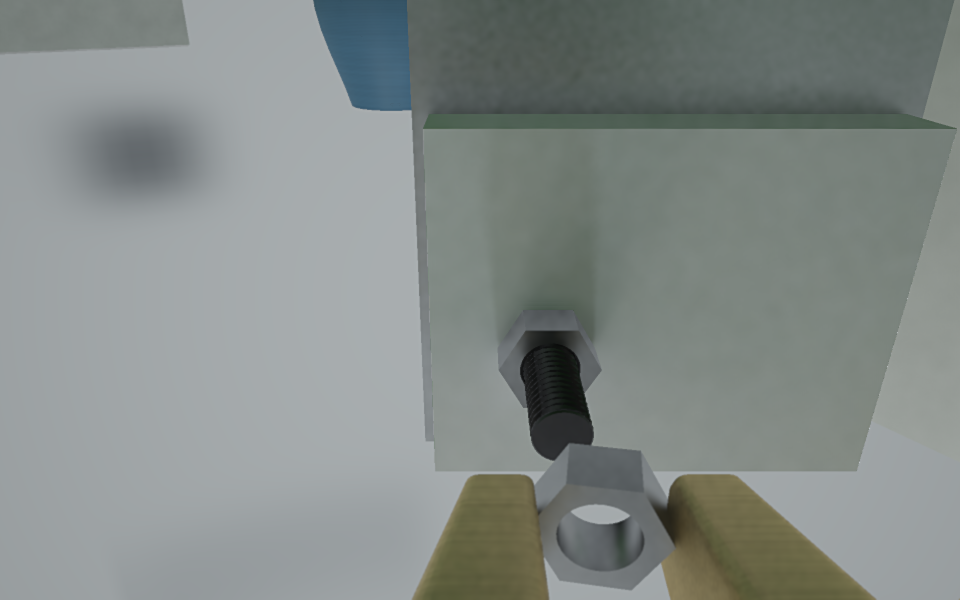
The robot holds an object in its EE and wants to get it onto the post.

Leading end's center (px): (600, 493)
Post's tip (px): (562, 437)
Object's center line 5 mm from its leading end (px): (599, 526)
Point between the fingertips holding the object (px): (598, 519)
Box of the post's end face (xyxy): [531, 411, 594, 462]
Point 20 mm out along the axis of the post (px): (586, 567)
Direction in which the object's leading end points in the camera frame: [0.17, -0.41, 0.90]
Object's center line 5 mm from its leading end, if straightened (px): (608, 526)
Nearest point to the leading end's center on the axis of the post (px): (572, 488)
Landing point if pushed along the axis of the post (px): (588, 441)
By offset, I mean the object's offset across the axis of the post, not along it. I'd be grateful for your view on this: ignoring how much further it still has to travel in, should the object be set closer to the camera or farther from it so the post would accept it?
closer
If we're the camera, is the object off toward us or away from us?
away from us
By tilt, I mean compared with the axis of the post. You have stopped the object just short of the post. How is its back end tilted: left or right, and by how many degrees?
Left, 10°
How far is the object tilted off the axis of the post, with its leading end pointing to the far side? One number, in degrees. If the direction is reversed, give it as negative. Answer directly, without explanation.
2
